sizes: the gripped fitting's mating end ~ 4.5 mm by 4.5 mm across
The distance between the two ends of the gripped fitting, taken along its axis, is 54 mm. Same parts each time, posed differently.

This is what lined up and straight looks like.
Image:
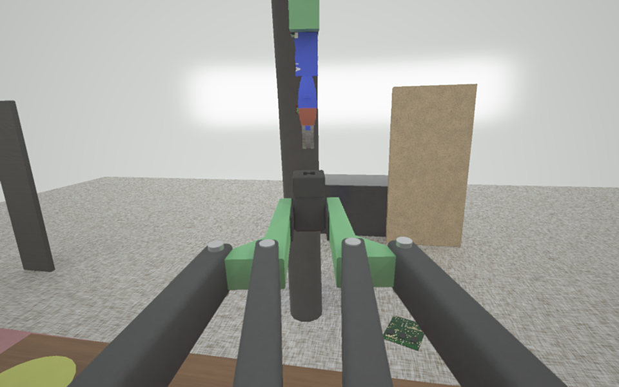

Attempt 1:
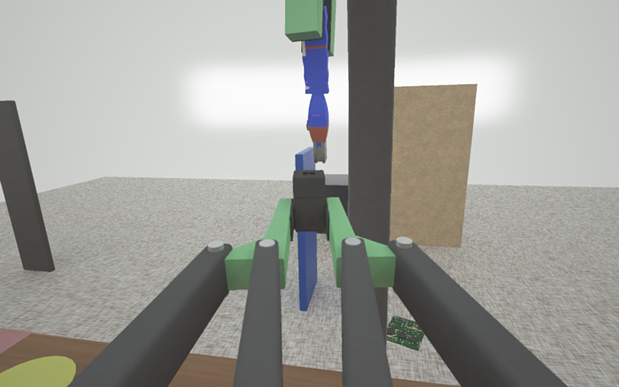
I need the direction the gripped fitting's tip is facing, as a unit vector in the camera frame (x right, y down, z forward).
[0.06, 0.84, 0.54]

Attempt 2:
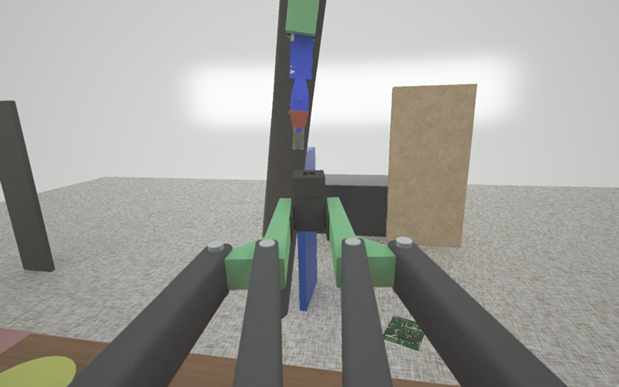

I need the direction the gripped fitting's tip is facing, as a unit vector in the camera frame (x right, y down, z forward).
[-0.05, 0.93, 0.35]

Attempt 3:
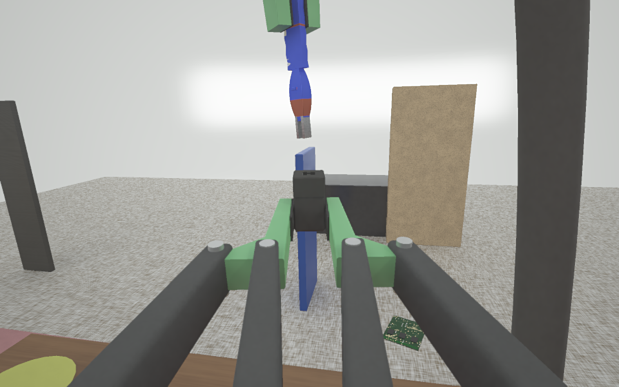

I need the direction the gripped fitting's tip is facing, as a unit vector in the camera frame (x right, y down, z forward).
[0.09, 0.97, 0.23]

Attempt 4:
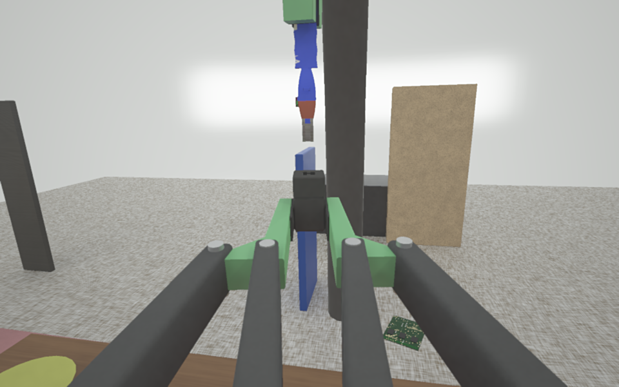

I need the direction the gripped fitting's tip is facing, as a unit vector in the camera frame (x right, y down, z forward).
[0.02, 0.95, 0.30]

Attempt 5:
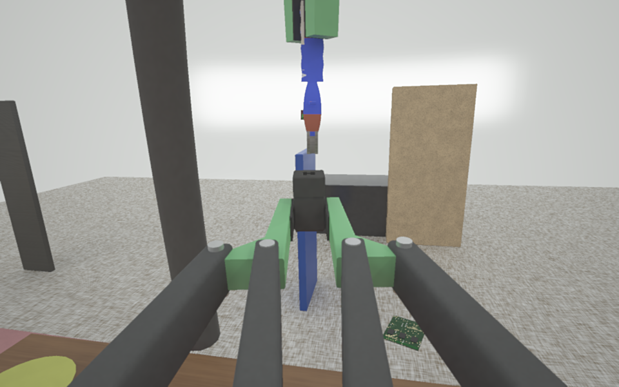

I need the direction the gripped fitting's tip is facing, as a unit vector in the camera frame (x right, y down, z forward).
[0.00, 0.95, 0.30]

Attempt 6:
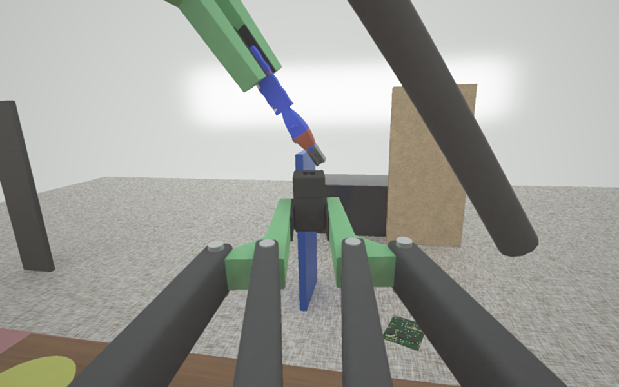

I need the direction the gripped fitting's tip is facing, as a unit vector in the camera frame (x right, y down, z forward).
[0.56, 0.78, 0.27]

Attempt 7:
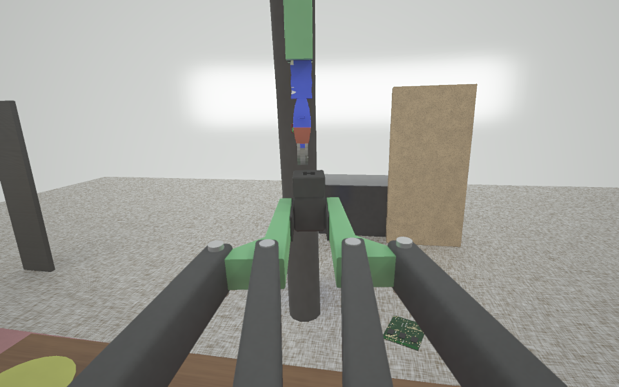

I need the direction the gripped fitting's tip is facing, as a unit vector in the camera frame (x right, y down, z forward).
[0.01, 0.98, 0.21]
